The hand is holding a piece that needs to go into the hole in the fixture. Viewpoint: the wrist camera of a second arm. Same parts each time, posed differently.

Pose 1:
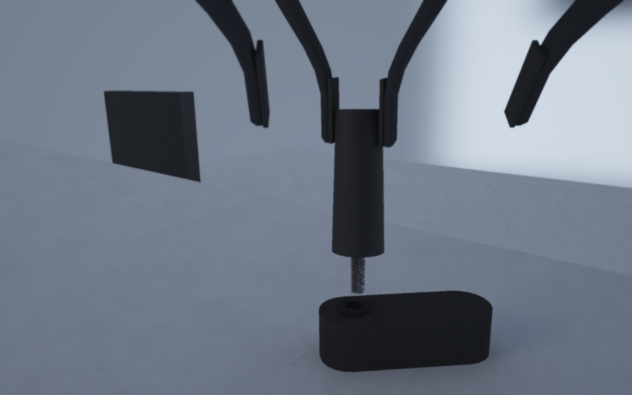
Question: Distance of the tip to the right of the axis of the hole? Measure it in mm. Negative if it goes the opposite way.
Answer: 1.3

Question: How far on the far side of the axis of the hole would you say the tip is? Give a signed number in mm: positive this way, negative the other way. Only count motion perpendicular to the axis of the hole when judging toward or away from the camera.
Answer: -0.6

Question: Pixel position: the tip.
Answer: (357, 291)

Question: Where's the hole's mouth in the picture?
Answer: (354, 304)

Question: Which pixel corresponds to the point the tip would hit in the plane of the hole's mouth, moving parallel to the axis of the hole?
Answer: (357, 305)

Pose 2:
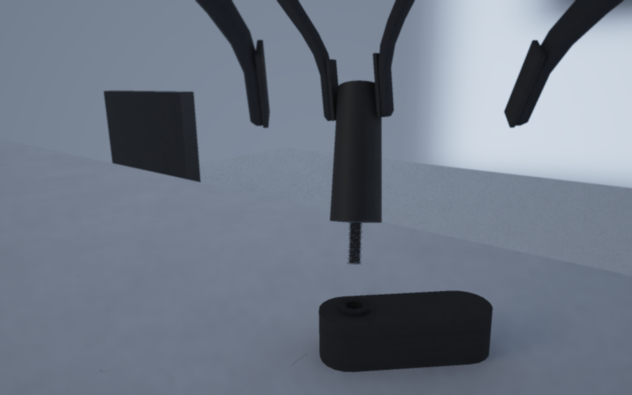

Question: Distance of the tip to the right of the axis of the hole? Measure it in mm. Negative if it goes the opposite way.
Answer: 0.1

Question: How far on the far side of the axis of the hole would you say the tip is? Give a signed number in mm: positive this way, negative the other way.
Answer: 0.0

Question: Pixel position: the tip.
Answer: (354, 264)

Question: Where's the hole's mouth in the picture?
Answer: (354, 304)

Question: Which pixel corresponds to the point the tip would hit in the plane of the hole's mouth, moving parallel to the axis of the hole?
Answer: (354, 304)

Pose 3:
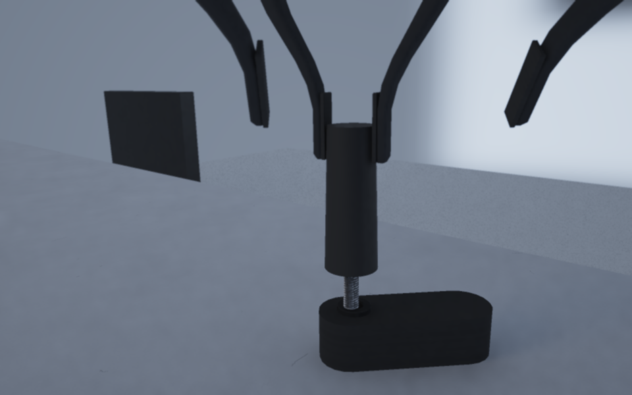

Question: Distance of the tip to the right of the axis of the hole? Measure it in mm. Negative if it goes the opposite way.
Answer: -1.1

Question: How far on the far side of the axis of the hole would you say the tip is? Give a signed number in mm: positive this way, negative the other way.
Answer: -3.1

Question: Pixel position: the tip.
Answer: (351, 306)

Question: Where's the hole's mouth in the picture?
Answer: (354, 304)

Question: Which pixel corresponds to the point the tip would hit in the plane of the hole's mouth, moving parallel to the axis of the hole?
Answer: (351, 307)

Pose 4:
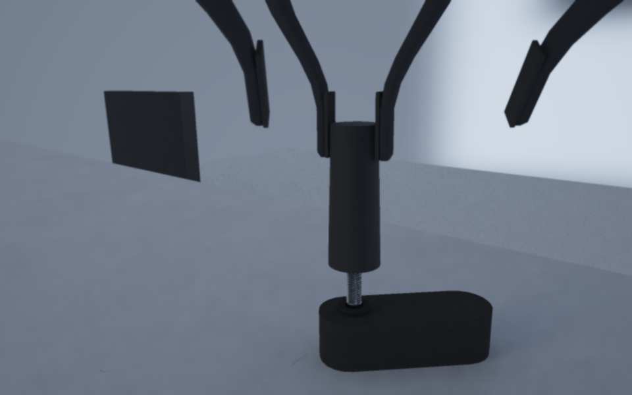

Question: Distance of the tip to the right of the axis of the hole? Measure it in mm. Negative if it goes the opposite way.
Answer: 0.0

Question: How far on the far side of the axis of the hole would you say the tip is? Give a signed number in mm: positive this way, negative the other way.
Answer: 0.0

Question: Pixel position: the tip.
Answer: (354, 302)

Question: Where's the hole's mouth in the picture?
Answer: (354, 304)

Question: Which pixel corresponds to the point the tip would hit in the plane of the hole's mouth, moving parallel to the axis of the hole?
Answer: (354, 304)

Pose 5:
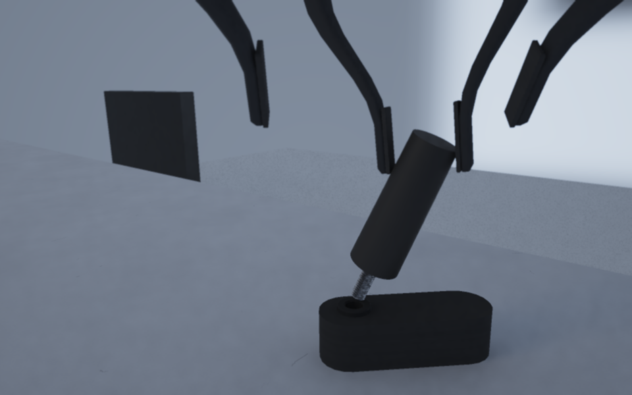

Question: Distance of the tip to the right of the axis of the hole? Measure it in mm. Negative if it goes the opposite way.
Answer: 1.4

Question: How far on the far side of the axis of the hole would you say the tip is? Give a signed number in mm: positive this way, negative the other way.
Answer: 4.9

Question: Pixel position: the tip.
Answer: (357, 295)

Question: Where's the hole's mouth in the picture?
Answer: (354, 304)

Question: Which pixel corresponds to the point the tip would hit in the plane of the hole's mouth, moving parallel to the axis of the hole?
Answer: (357, 298)

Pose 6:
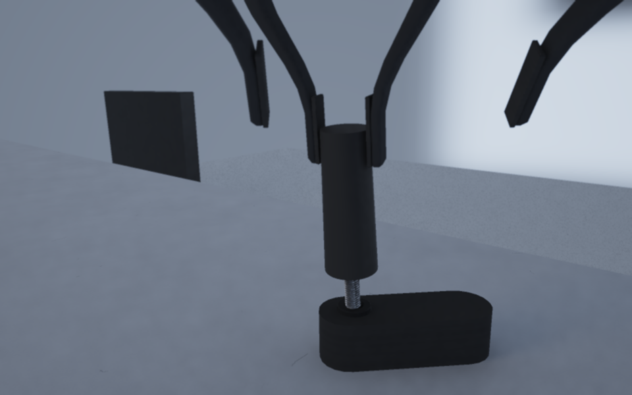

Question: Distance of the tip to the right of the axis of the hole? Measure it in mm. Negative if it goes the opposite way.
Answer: -0.4

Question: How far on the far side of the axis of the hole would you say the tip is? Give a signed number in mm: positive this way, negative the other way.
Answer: -1.6

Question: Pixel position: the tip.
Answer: (352, 305)

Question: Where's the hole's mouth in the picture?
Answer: (354, 304)

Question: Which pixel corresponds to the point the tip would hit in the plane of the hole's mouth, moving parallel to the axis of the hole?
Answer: (352, 306)

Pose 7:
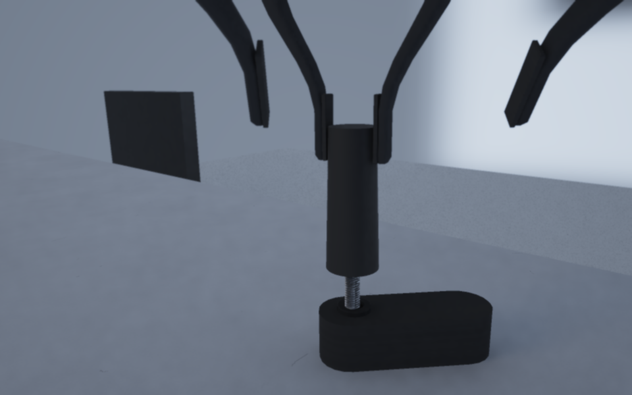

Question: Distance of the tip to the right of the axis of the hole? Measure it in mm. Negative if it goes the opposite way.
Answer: -0.7

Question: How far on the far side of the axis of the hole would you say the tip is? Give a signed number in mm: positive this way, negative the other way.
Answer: -1.8

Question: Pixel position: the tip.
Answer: (352, 306)

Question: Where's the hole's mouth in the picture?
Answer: (354, 304)

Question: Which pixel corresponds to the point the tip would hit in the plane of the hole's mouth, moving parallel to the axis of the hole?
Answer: (352, 306)
